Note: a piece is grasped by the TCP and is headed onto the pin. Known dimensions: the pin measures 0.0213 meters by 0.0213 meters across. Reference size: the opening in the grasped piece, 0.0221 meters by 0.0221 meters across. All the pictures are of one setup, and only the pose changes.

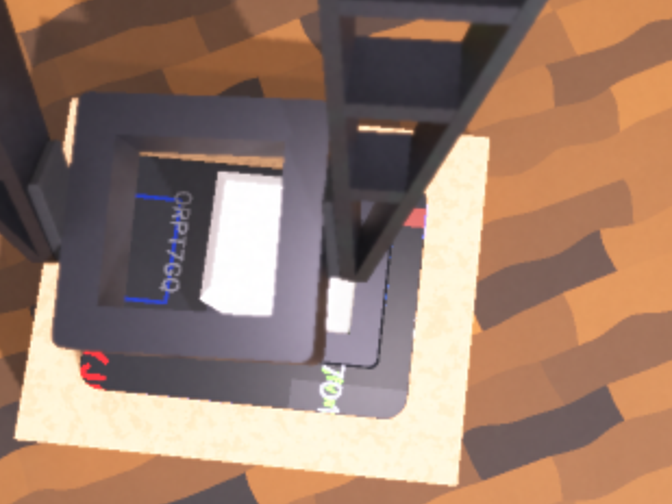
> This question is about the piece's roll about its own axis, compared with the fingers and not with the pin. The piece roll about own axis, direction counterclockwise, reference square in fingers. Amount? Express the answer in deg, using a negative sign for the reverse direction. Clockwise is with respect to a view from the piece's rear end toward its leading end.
0.1

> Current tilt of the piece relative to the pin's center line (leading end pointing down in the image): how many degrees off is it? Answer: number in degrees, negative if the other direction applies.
-1.5

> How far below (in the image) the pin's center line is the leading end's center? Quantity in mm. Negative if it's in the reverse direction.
5
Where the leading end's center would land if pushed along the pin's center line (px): (246, 266)

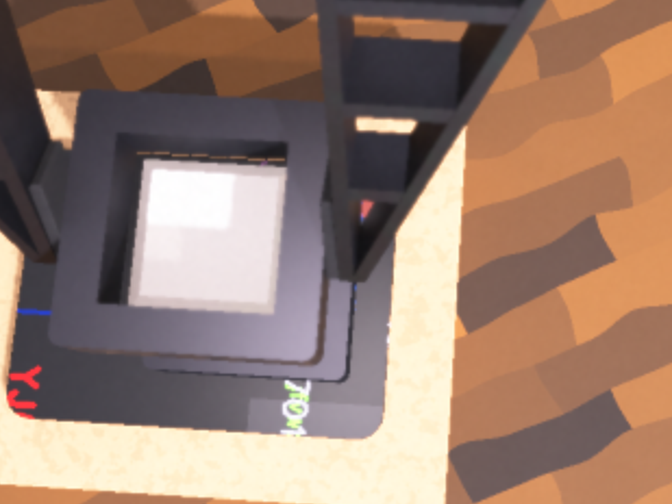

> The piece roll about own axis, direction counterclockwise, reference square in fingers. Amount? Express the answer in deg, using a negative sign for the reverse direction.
0.0

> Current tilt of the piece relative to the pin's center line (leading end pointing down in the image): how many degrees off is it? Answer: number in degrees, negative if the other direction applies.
0.0

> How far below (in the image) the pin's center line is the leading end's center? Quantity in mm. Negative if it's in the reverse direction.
0
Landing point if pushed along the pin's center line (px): (209, 235)

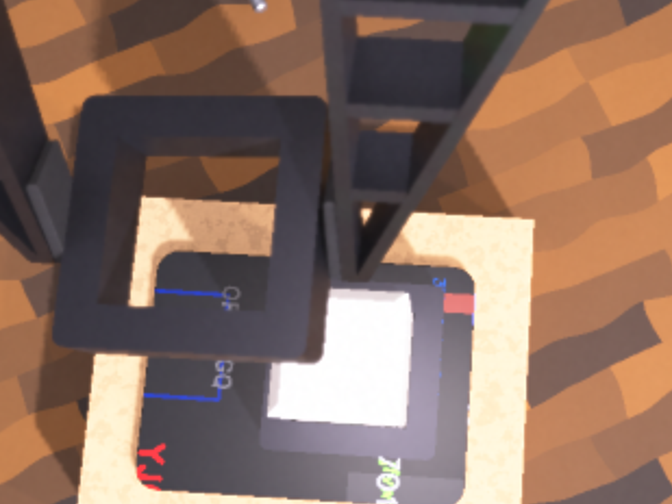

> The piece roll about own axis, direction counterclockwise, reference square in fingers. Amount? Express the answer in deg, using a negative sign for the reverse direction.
-0.1

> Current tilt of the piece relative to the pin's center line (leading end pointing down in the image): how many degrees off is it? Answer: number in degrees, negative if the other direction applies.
1.3

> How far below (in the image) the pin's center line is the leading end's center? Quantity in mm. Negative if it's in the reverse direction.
-13
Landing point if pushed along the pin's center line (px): (252, 271)

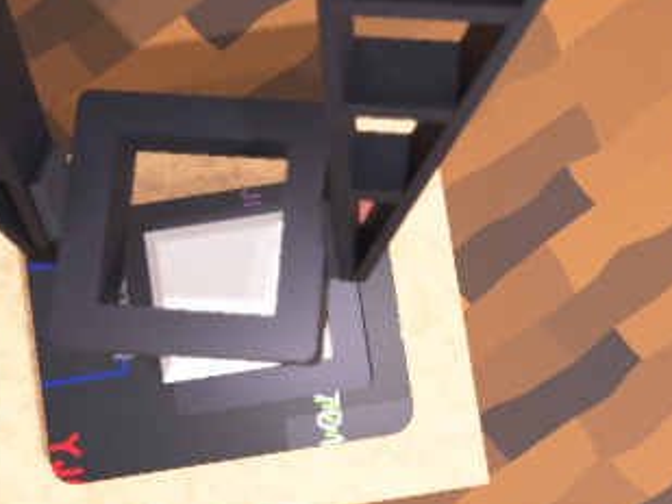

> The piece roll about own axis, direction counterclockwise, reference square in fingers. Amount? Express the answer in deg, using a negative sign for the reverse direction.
0.0

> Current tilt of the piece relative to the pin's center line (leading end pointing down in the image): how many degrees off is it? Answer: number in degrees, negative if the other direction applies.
5.0

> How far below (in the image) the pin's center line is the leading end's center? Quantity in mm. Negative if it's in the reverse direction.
-8
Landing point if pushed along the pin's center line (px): (217, 239)

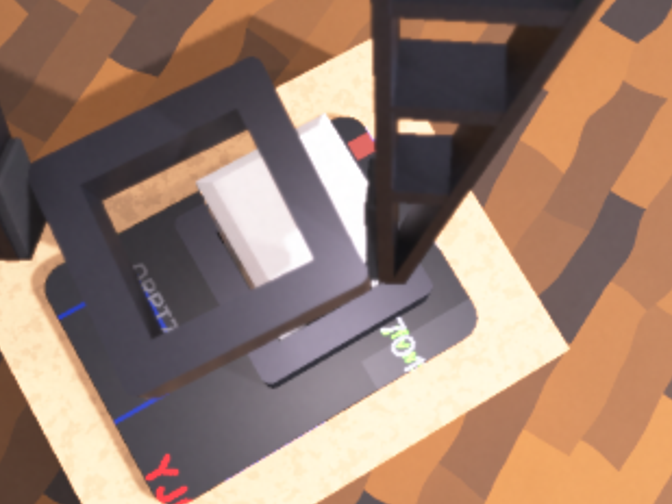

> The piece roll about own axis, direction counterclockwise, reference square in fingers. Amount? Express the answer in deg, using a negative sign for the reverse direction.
30.8

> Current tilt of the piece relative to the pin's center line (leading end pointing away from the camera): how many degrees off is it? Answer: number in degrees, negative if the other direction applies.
0.7

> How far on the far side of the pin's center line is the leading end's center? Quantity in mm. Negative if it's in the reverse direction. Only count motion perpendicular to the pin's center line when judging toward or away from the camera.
-2
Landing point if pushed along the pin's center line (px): (215, 244)

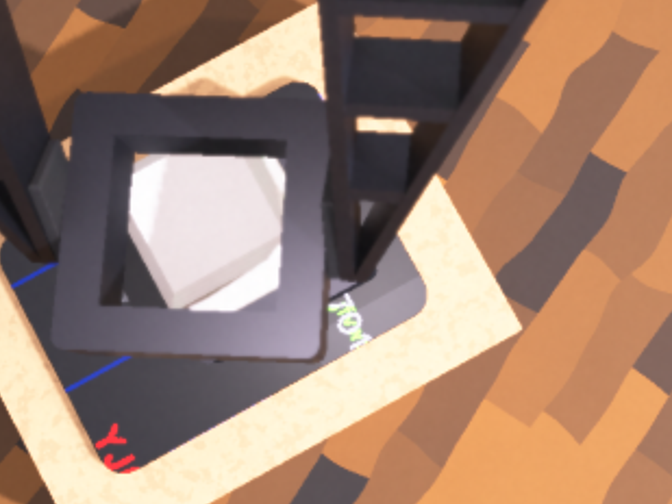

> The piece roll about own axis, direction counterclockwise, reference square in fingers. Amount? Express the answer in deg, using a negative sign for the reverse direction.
1.4

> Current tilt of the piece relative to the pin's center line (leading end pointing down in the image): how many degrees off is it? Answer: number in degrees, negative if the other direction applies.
5.3

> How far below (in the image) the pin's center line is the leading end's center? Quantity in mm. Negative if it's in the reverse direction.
4
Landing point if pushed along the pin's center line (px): (215, 238)

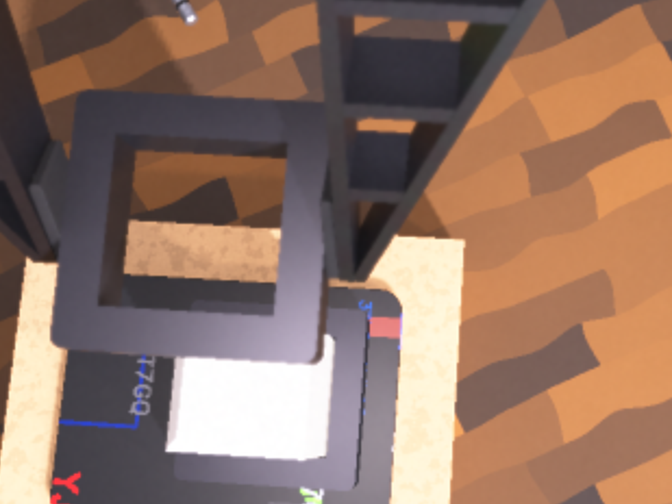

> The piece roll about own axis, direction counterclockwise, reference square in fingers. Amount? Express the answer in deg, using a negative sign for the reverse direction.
0.0

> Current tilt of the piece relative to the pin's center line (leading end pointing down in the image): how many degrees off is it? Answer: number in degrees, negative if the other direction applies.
-2.0

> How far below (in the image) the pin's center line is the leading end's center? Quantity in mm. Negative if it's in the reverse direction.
-19
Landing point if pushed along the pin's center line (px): (242, 264)

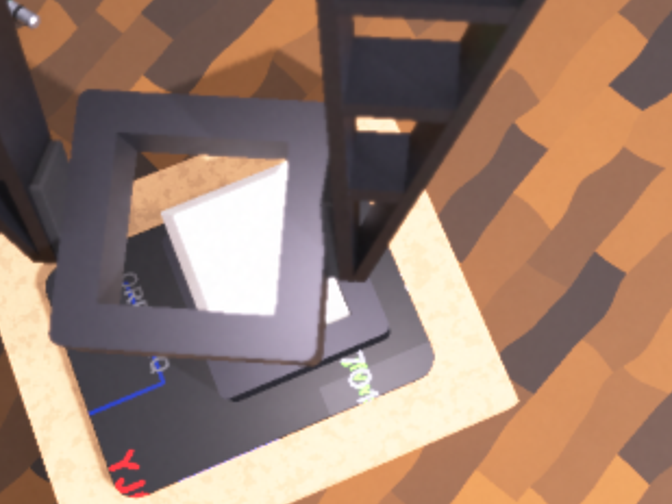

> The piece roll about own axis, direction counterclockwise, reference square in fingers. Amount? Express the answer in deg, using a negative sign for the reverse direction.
0.0

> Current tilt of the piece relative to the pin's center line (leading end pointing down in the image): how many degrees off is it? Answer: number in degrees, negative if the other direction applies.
-2.3

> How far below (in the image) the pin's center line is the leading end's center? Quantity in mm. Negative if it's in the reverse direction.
4
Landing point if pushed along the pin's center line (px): (236, 266)
